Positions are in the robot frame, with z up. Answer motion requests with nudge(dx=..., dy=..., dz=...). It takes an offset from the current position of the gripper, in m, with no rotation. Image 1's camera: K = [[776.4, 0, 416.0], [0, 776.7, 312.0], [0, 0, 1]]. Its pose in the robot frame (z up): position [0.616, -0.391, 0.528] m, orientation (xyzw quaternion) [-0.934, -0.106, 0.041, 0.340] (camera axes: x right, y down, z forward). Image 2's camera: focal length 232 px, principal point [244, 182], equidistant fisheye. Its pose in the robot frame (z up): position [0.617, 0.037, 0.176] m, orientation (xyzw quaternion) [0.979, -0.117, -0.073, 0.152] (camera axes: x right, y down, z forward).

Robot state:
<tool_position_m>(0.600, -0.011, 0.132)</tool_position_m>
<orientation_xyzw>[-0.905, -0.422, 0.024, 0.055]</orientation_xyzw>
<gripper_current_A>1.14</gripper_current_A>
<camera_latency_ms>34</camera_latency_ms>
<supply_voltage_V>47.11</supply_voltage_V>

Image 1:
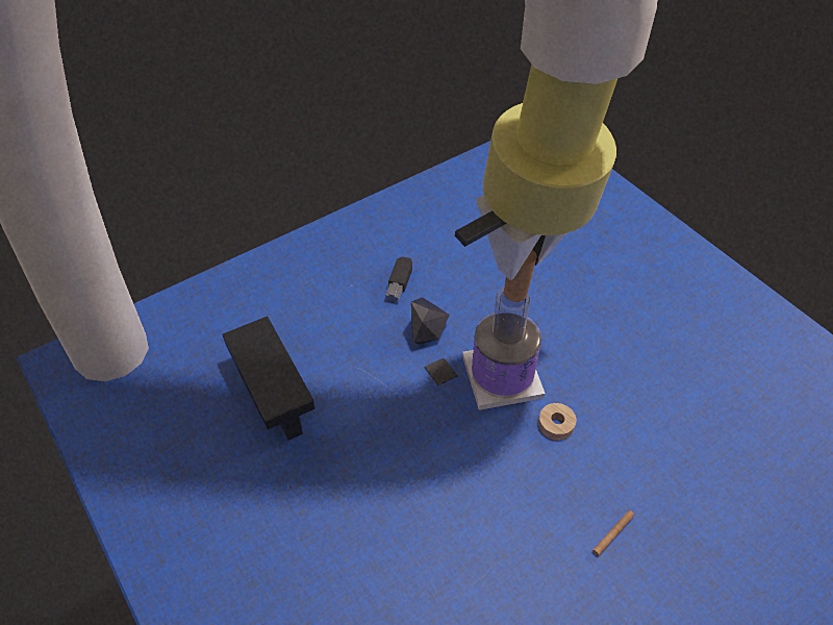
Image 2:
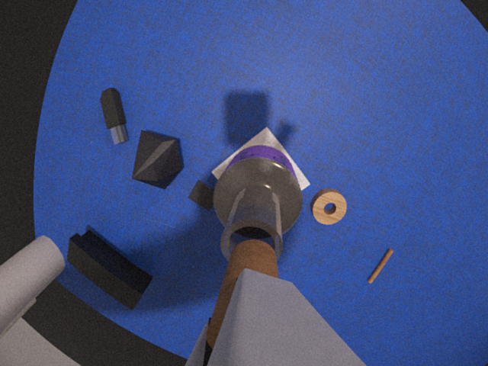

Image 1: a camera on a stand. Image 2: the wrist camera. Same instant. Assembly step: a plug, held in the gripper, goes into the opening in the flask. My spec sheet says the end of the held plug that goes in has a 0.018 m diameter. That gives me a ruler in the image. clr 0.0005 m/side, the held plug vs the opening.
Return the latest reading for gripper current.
1.14 A
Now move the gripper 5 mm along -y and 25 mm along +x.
nudge(dx=0.025, dy=-0.005, dz=0.000)
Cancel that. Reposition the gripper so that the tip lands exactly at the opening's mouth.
nudge(dx=-0.001, dy=0.001, dz=-0.007)
